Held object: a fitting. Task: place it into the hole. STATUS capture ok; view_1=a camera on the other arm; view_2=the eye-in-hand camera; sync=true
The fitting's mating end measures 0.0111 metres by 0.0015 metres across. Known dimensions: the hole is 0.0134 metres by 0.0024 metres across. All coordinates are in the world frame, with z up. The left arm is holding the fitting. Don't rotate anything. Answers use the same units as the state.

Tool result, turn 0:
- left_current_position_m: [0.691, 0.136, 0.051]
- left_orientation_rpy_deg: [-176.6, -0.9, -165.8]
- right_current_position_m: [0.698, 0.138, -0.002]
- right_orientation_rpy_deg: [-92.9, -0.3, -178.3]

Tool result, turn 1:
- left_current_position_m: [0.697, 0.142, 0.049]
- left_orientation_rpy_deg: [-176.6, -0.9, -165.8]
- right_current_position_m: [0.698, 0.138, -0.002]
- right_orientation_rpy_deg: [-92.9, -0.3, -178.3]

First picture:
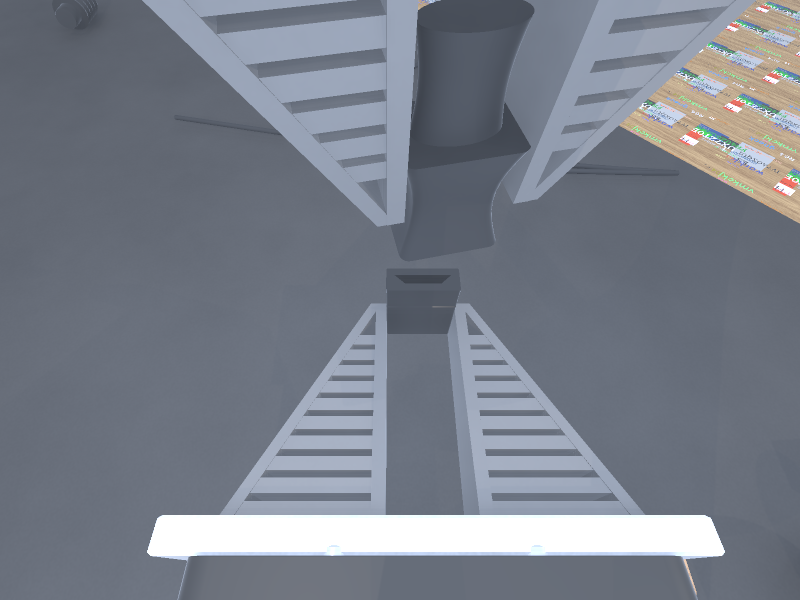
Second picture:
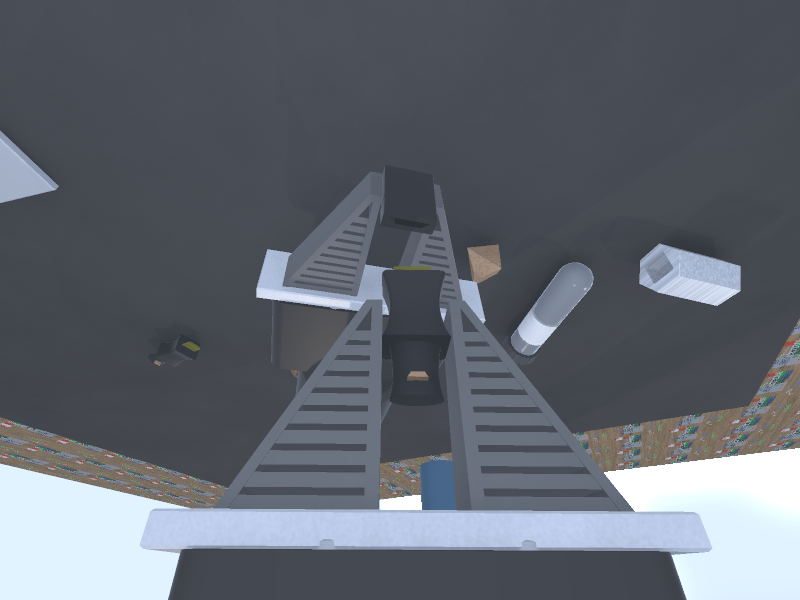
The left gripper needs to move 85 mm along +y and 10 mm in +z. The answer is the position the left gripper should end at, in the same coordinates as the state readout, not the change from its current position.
[0.697, 0.227, 0.059]
